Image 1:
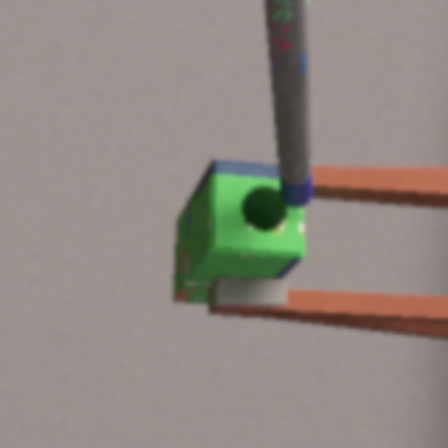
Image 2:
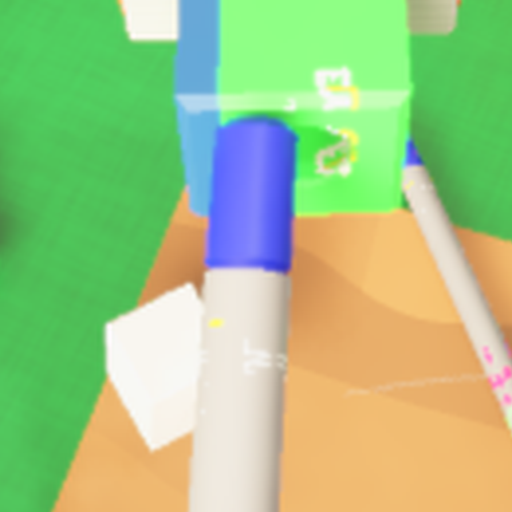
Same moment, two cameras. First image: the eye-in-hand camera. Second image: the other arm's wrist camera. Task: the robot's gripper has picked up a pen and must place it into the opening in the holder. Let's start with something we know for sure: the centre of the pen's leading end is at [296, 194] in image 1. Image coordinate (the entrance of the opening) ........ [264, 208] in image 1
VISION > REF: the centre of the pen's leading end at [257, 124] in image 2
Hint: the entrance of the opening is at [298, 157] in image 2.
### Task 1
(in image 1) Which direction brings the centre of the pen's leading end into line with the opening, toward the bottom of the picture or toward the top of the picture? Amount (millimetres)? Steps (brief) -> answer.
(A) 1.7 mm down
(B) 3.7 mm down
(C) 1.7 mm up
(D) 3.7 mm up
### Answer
Leading end at [296, 194], opening at [264, 208]
Gap along the axis ≈ 0.9 mm
Pushed straight in, it lands at [295, 195]
Its miss has a component of 15.9 px toward the top of the picture
Scale that way ≈ 4.28 px/mm
Offset = 15.9 / 4.28 = 3.7 mm
So: B
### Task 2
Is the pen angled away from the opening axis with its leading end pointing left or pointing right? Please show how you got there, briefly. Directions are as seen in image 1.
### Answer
Leading end at [296, 194]
50 mm back along its center line: [290, 90]
If it were straight, that would be at [366, 110]
The difference has a component of 71.8 px left
At about 4.96 px/mm, that's 71.8 / 4.96 = 14.5 mm
Its back end leans asin(14.5 / 50) = 17° that way, so its leading end points right
So: Right
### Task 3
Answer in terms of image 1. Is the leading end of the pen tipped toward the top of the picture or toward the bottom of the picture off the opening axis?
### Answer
Down
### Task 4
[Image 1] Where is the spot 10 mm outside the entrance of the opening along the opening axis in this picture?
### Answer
[275, 194]
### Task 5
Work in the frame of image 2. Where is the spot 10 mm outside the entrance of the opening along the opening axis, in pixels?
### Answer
[300, 252]
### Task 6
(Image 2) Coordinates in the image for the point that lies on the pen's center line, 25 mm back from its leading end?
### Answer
[240, 409]
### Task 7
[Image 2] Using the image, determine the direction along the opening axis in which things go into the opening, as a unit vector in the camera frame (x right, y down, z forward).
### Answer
[-0.02, -0.80, 0.59]
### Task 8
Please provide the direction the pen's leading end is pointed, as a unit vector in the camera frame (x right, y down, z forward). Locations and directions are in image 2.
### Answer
[0.05, -0.94, 0.33]
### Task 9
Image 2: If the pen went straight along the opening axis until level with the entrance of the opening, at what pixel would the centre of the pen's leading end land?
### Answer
[257, 115]
